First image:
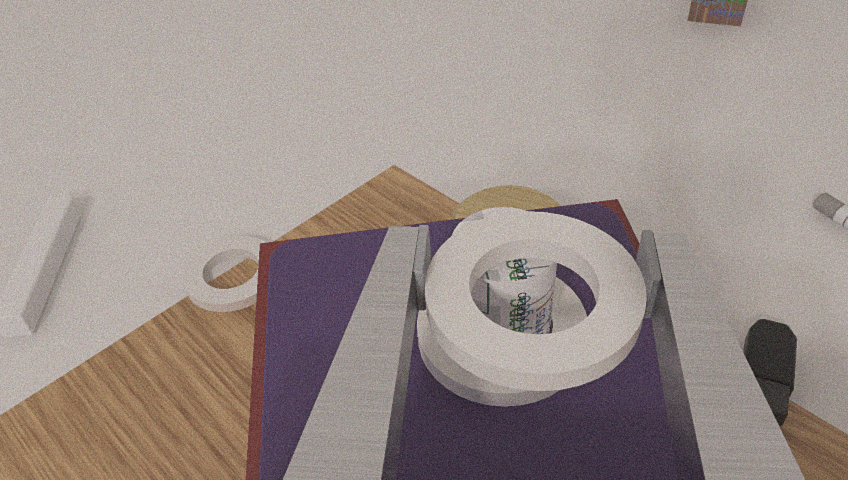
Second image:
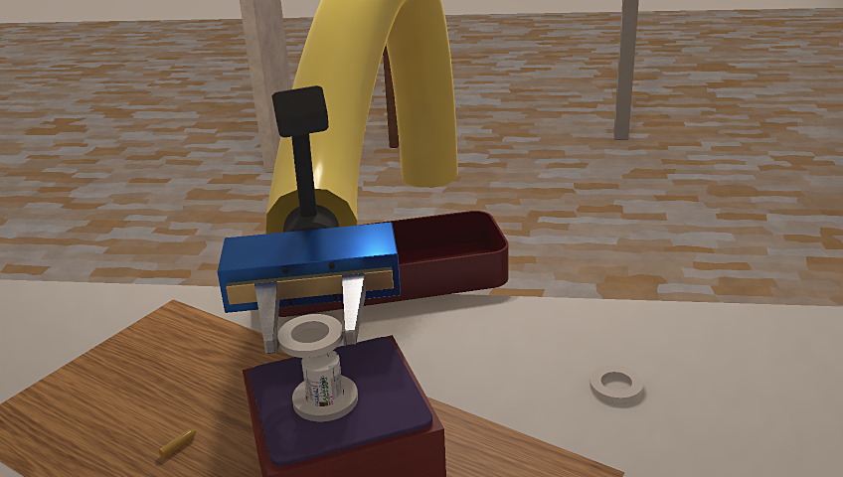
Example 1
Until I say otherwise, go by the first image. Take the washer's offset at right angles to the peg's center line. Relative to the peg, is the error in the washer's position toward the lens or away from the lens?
Toward the lens

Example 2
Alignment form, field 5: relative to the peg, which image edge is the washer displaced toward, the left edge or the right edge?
Right edge
